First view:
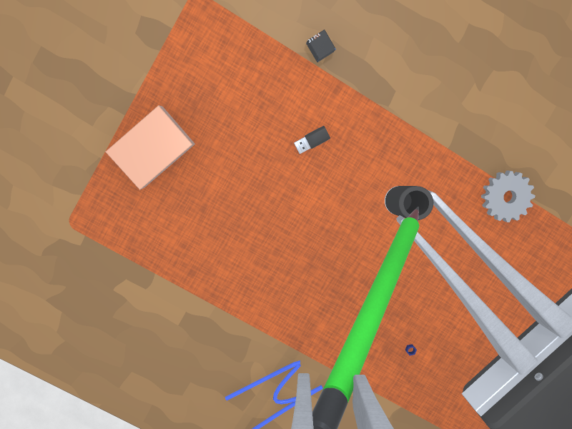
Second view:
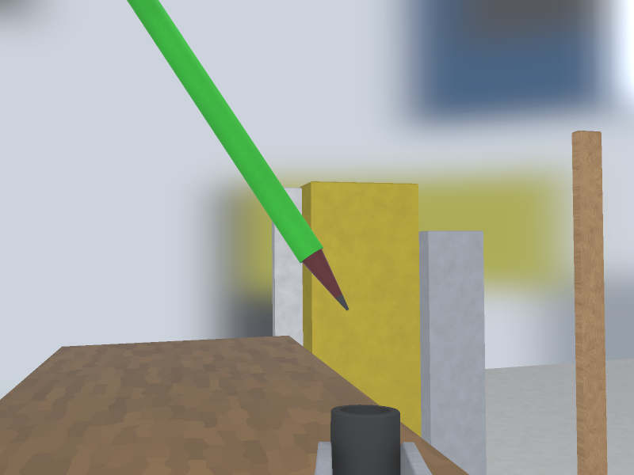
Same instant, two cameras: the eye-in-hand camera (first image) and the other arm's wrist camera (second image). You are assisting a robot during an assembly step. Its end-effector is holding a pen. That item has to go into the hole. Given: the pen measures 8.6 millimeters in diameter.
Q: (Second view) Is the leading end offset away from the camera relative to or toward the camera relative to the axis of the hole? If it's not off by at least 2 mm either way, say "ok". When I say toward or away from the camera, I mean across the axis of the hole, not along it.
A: away
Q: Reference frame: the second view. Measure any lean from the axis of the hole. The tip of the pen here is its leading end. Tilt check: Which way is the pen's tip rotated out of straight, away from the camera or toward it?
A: The tip is rotated 4° away from the camera.
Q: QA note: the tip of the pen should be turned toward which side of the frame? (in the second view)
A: Left
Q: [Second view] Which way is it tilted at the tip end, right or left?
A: right
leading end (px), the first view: [418, 207]
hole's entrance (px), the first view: [416, 203]
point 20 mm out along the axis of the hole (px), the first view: [425, 204]
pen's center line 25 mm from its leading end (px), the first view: [408, 230]
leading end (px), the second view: [347, 310]
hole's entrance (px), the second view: [365, 409]
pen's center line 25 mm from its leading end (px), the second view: [302, 241]
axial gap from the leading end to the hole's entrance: 28.6 mm
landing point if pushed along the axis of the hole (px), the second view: [347, 407]
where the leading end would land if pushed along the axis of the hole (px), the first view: [406, 205]
